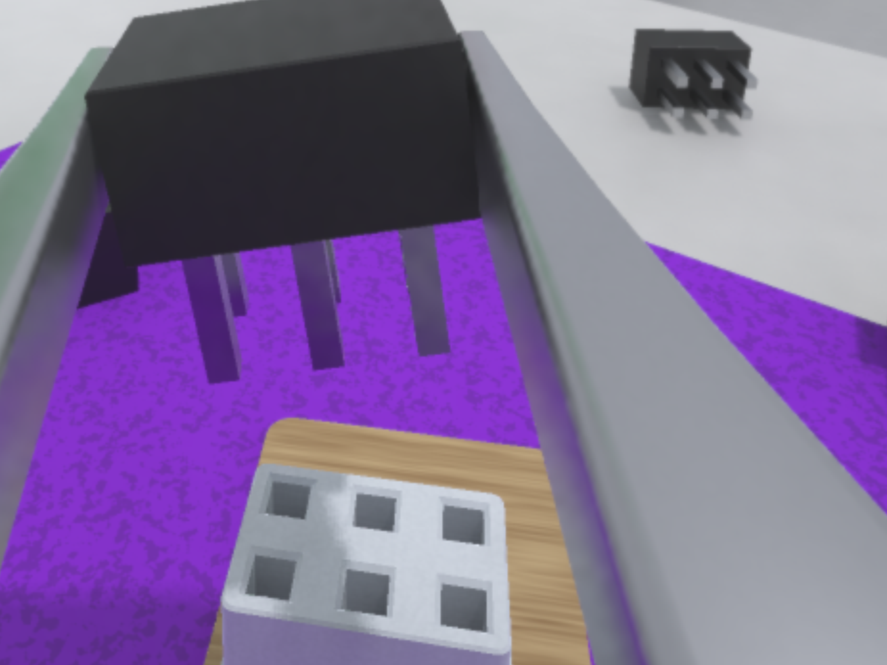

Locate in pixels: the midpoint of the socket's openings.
(370, 545)

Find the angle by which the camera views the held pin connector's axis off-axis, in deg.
55 degrees

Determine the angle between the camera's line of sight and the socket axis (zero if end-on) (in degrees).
42 degrees

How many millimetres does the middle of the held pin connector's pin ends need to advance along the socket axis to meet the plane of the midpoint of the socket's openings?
33.2 mm

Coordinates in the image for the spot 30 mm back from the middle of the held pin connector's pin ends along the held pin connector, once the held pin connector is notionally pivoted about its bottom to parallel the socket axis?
(330, 97)

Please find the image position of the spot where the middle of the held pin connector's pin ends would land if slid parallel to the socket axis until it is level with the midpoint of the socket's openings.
(324, 539)

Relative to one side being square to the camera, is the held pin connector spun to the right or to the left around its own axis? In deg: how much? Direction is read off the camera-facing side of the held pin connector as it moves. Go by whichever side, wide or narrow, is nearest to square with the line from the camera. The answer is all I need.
Left, 5 degrees

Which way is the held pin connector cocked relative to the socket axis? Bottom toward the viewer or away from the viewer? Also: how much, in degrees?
Toward, 1 degree

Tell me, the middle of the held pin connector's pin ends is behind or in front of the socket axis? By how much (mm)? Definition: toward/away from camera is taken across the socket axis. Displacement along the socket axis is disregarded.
Behind, 0.5 mm

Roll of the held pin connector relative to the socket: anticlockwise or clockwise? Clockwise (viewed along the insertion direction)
Anticlockwise

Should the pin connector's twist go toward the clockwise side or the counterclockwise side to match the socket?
clockwise

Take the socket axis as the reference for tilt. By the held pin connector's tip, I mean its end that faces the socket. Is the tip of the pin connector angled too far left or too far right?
Too far right
